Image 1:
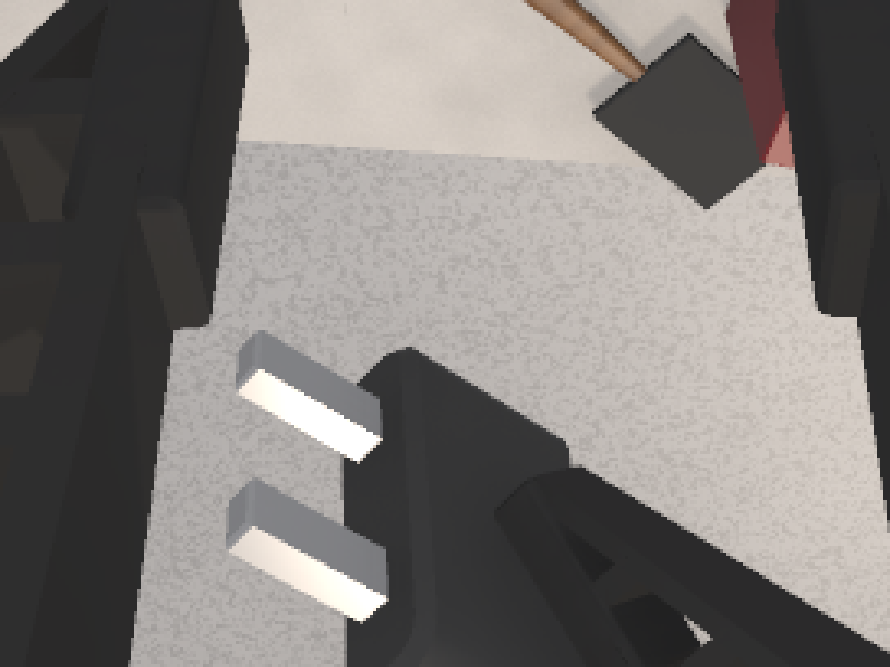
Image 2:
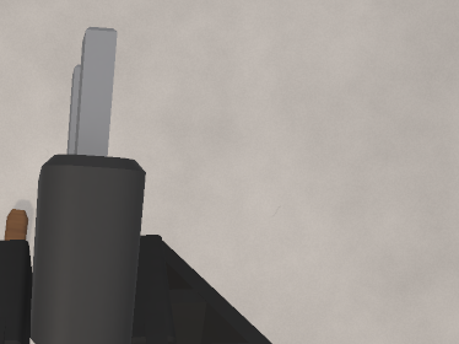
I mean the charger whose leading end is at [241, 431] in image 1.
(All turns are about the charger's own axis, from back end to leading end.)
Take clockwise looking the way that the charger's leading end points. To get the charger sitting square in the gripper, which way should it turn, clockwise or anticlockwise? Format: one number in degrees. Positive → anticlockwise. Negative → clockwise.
5.1

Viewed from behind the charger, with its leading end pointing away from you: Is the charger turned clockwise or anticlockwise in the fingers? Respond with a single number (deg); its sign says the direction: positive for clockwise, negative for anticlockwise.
5.1
